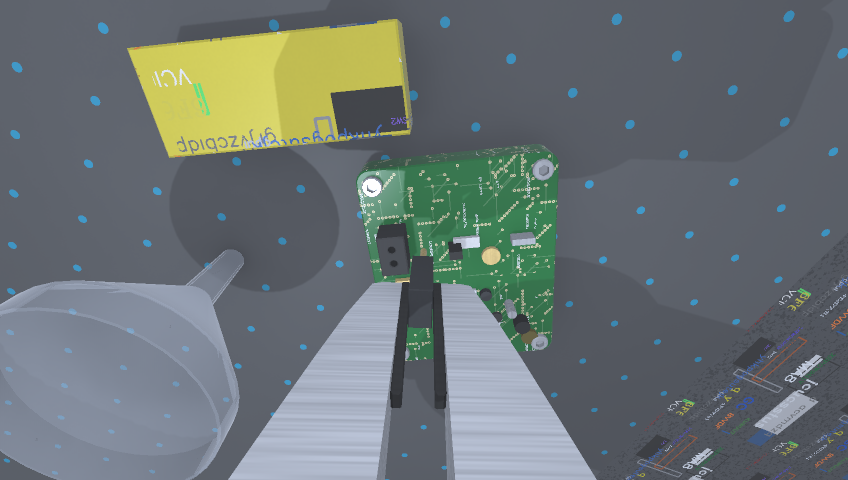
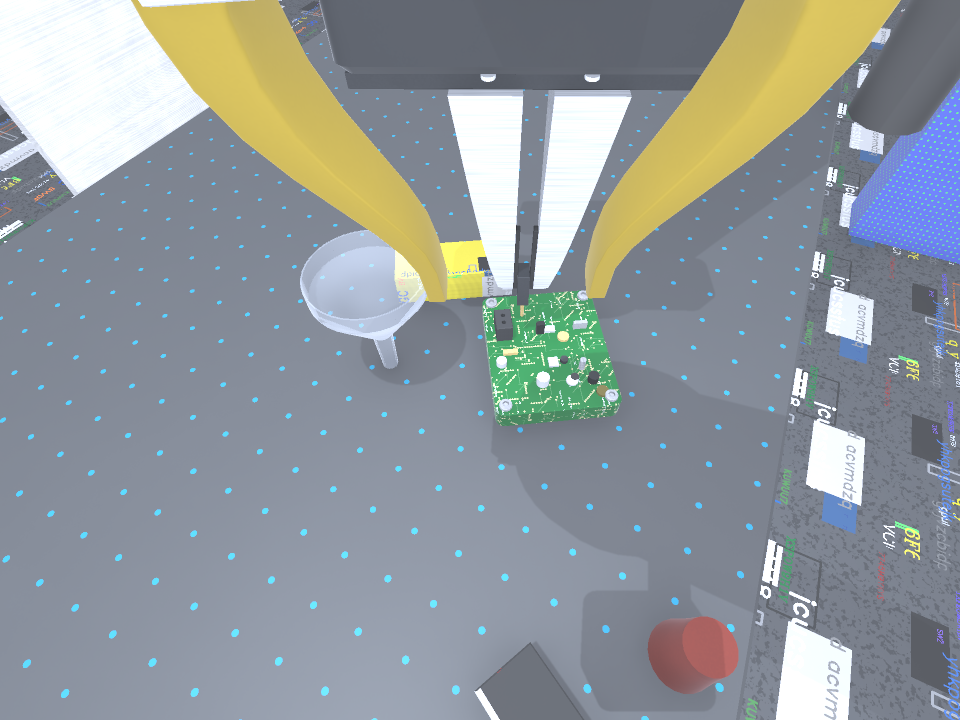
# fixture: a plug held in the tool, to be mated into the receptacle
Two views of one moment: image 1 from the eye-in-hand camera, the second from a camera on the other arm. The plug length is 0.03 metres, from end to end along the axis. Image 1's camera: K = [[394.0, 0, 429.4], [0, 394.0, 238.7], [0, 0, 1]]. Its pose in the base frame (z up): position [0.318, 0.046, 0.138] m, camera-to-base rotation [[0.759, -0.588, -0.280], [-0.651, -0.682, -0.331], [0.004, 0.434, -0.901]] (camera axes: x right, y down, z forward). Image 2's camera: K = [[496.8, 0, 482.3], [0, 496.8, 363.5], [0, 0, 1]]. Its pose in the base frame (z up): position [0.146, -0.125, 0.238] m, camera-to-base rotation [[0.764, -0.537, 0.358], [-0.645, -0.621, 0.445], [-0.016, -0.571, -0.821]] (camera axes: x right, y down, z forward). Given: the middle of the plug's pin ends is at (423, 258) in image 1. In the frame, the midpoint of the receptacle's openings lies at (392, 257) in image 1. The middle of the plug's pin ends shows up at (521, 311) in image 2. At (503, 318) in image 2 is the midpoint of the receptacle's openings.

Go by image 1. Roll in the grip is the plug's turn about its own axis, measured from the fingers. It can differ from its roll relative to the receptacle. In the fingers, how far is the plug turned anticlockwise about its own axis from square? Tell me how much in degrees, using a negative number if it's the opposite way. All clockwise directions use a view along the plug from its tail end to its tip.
0
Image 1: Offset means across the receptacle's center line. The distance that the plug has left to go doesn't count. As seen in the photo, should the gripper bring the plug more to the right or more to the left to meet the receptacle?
It should bring it more to the left.
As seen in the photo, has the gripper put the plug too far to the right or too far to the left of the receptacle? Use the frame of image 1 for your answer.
It has put it too far to the right.
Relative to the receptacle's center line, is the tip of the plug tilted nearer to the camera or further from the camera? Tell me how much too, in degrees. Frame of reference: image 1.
further, 4°
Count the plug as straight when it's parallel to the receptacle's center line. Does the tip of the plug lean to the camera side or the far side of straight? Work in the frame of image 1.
It leans to the far side, by 4°.
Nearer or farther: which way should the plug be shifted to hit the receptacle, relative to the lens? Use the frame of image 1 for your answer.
Farther
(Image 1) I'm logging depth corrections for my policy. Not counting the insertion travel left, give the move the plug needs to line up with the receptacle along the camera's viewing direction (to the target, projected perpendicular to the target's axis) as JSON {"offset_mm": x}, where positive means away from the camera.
{"offset_mm": 2.7}
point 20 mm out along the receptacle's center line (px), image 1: (387, 290)
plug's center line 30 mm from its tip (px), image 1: (420, 309)
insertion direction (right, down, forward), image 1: [0.00, -0.43, 0.90]
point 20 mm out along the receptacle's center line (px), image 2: (504, 293)
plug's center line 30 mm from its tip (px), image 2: (523, 270)
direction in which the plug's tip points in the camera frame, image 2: [0.03, 0.62, 0.78]
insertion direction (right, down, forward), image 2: [0.02, 0.57, 0.82]
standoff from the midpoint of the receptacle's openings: 3.7 mm
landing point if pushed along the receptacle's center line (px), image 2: (521, 316)
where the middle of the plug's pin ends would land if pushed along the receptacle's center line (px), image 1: (423, 252)
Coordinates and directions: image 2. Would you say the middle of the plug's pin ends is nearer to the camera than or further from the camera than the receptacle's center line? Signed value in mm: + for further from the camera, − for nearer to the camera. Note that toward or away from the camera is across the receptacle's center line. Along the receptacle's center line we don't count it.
2.3
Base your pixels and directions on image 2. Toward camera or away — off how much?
2.3 mm away from the camera.
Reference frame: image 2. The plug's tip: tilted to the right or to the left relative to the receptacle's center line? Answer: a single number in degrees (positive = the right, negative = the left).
1
